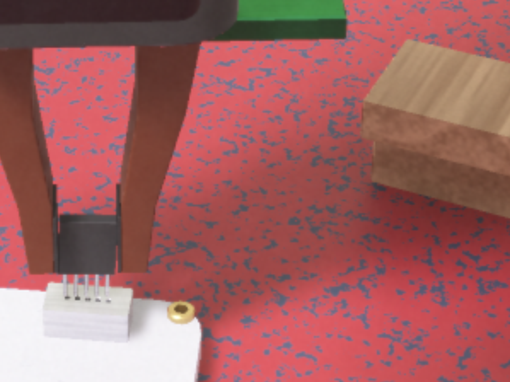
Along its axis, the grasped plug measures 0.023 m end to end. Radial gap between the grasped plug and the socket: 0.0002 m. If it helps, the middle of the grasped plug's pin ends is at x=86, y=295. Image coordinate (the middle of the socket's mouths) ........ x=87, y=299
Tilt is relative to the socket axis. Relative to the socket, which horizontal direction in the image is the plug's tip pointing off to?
Left
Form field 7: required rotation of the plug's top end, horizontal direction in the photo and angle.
Left, 2.0°
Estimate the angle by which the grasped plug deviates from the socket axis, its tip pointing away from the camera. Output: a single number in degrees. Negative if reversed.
0.2
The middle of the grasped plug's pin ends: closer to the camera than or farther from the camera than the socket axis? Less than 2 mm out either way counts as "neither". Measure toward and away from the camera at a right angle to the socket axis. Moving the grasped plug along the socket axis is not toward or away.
neither
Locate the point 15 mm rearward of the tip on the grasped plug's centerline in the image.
x=87, y=246
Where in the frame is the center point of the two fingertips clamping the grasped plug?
x=87, y=255
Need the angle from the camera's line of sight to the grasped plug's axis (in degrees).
50.9
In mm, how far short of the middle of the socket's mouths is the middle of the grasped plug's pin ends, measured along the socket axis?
1.8 mm
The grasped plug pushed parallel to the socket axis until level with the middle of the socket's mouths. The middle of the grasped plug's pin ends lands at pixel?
x=86, y=300
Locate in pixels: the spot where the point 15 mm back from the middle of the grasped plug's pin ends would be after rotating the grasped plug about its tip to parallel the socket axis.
x=85, y=246
